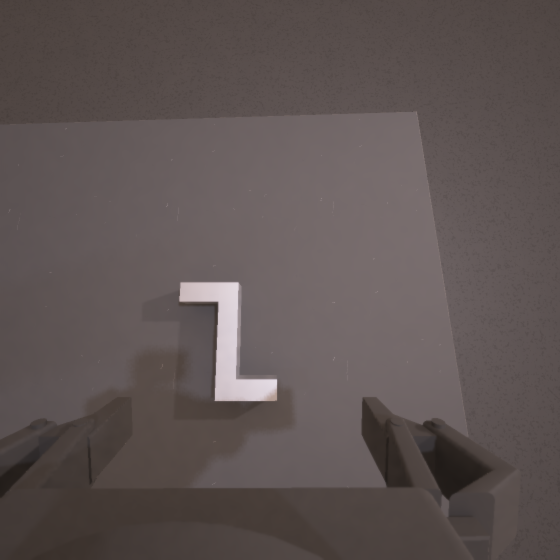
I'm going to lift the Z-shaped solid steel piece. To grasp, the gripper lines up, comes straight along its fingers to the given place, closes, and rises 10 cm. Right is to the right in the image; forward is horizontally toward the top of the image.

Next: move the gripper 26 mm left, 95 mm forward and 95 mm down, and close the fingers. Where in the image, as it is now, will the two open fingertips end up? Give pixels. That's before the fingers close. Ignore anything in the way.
(170, 263) and (292, 264)

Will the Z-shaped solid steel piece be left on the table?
Yes

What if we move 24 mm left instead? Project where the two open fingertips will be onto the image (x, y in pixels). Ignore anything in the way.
(78, 416) and (309, 416)

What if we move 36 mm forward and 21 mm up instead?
(114, 334) and (373, 335)

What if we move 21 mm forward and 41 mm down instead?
(170, 358) and (339, 358)
